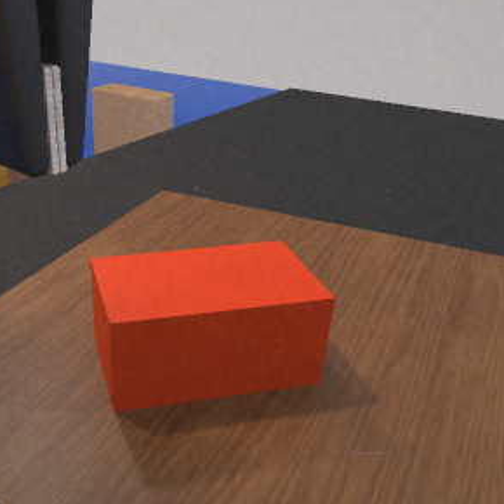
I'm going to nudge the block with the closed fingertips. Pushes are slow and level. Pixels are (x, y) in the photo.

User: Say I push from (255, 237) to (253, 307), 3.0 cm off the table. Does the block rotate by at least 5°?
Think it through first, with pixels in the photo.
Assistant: In the photo, it goes mostly down.
The center of mass is at (203, 320). Projected to the push's height, it's at (204, 305).
The push's line passes right of the center of mass.
Pushing down, right of the center of mass, turns it clockwise.
Answer: Yes
